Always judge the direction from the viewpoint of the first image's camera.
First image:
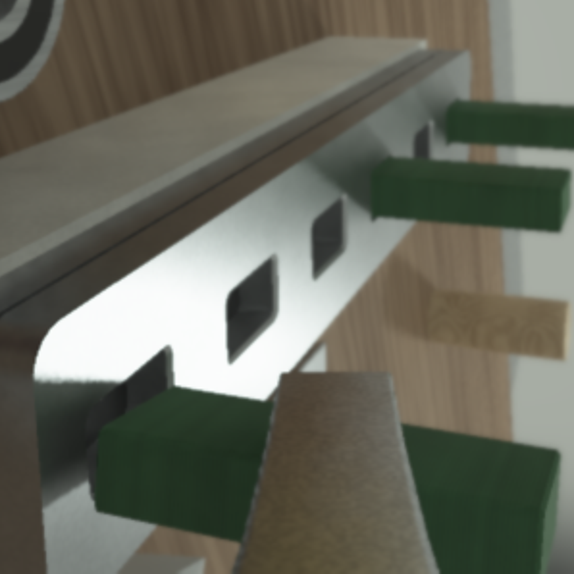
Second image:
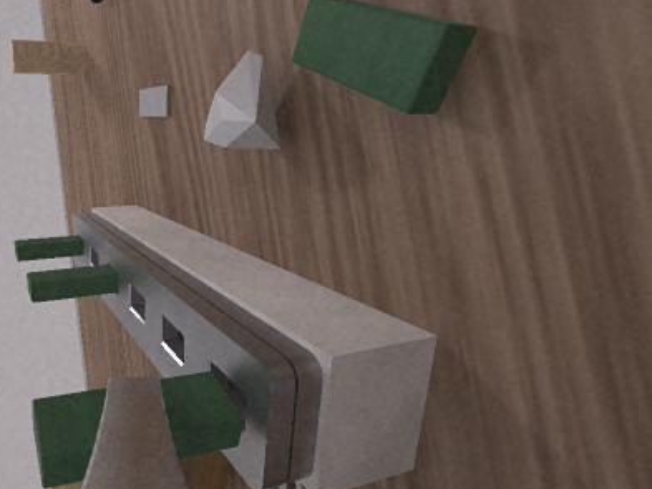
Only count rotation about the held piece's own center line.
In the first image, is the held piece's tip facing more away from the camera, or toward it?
away

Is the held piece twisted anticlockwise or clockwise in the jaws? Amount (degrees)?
clockwise, 12°

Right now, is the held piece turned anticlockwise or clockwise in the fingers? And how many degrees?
clockwise, 12°
